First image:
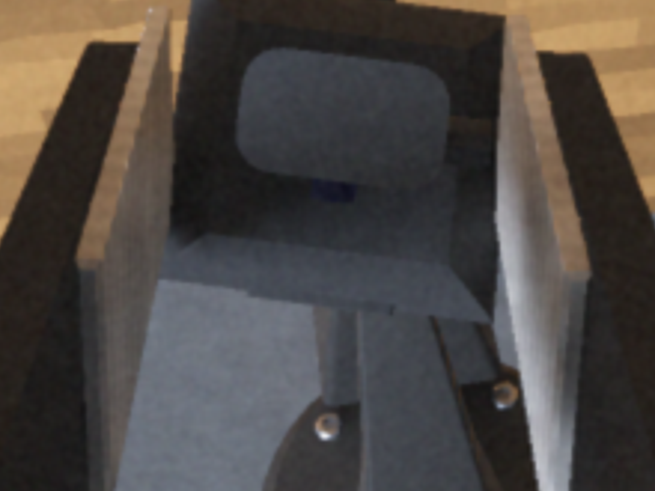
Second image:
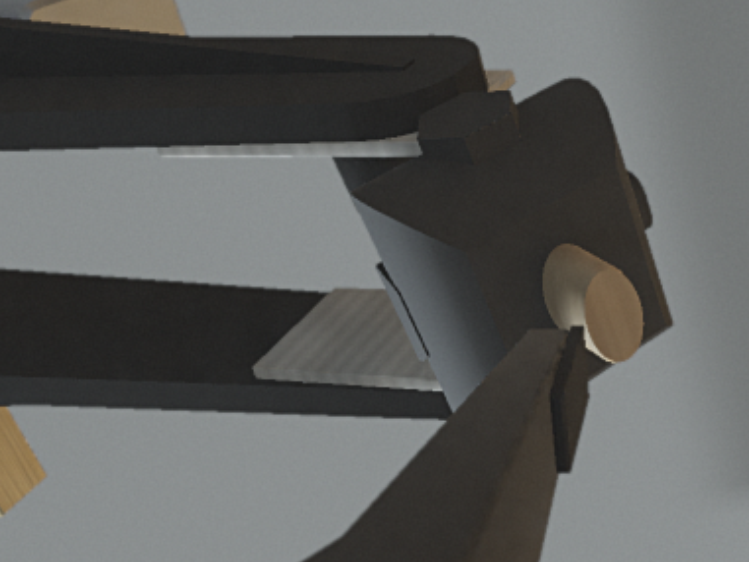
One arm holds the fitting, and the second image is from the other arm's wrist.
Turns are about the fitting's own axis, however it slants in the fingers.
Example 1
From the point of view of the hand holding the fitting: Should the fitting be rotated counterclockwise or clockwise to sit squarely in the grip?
counterclockwise
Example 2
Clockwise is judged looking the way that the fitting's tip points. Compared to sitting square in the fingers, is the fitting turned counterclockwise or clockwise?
clockwise
